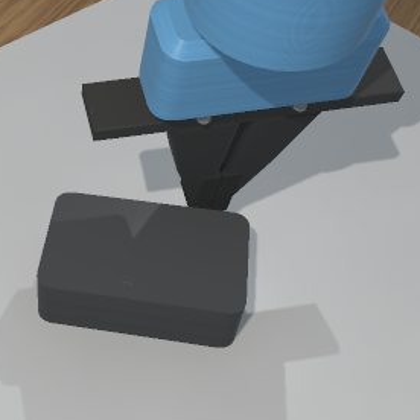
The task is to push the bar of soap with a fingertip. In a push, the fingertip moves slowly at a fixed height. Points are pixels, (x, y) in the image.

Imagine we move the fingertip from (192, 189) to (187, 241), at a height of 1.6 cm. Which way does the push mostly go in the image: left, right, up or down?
down

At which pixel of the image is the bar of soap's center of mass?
(142, 267)

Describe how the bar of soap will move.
It slides, and turns clockwise by about 20° (seen from above).
